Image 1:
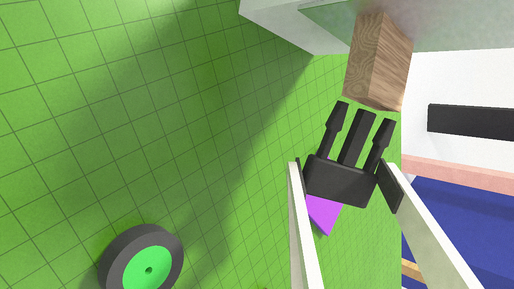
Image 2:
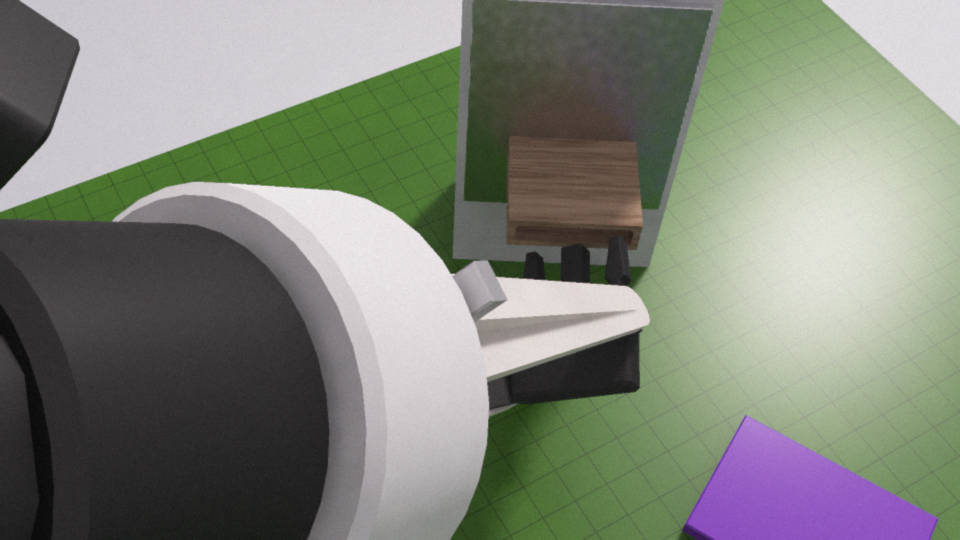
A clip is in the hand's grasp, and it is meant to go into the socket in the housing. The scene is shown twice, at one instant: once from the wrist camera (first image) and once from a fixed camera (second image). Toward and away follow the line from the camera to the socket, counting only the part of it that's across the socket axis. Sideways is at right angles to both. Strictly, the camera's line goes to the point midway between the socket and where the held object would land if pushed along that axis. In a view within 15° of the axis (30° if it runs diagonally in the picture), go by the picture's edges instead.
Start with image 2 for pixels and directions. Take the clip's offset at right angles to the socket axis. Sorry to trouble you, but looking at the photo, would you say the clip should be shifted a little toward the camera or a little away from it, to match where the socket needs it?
toward
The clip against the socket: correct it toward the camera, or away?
toward the camera
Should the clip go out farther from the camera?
No
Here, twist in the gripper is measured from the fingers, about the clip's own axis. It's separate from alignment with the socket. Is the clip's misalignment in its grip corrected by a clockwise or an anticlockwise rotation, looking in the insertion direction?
Anticlockwise
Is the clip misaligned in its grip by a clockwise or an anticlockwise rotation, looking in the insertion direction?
Clockwise
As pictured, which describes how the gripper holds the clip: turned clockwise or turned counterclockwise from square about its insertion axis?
It's held turned clockwise from square.
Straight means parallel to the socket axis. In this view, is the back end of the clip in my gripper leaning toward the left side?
Yes
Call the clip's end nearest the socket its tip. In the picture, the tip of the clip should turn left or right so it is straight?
left
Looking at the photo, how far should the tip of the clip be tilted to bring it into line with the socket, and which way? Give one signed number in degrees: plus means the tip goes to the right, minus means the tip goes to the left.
-2.7°
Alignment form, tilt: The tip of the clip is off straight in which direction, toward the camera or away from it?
The tip is off straight by 11.7° toward the camera.
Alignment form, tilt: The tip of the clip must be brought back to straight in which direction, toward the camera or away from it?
The tip must be brought back 11.7° away from the camera.
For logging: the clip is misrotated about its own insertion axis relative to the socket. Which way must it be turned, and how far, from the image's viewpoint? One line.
clockwise 30.9 degrees
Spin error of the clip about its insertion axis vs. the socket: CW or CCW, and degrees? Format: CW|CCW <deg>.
CCW 30.9
